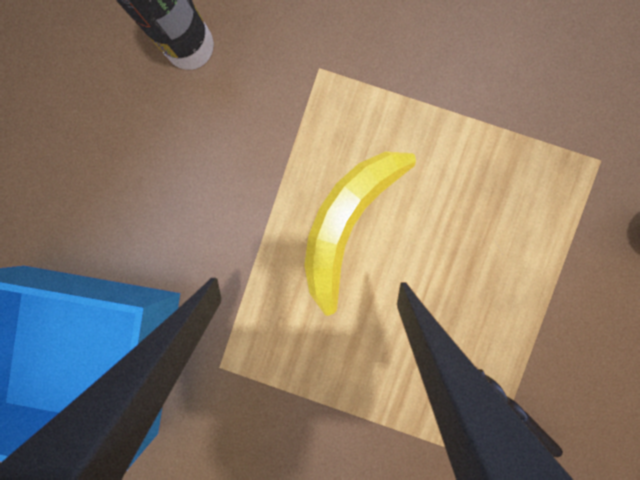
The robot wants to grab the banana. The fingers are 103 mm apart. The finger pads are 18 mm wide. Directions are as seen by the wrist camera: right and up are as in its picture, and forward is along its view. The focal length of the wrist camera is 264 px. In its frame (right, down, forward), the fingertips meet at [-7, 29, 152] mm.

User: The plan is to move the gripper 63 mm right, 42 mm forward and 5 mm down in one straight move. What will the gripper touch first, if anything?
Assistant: Nothing

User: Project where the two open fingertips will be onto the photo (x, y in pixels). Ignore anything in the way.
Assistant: [326, 284] and [467, 288]
